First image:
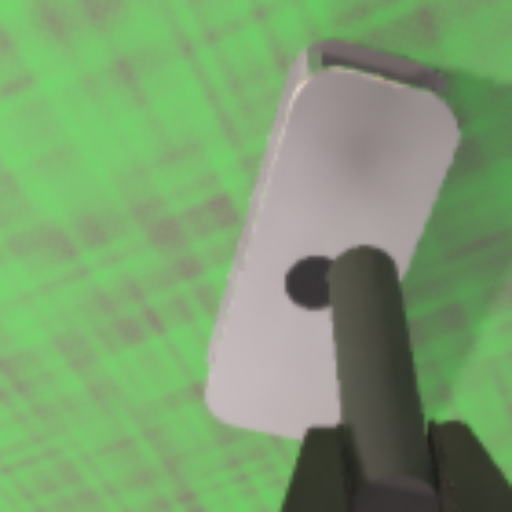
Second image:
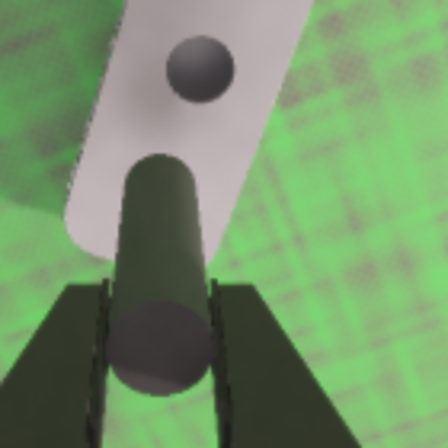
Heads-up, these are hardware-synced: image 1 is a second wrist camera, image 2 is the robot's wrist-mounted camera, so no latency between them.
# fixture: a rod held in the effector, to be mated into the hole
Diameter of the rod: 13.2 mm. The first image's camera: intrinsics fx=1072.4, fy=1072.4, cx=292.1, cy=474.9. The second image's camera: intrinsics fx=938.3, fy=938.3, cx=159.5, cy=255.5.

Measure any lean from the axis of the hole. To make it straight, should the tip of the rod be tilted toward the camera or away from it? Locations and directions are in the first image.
The tip should be tilted 3° away from the camera.
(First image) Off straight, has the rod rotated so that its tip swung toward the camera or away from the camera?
Toward the camera
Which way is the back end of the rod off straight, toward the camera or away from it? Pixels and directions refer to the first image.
Away from the camera, by 3°.
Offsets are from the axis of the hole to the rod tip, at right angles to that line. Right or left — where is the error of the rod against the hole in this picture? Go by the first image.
Right
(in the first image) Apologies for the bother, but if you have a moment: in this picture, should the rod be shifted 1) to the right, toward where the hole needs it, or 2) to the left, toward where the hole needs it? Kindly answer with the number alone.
2
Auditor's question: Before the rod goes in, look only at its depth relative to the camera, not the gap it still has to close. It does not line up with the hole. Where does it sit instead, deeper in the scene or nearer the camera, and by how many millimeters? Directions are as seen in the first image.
Nearer the camera, 14.9 mm
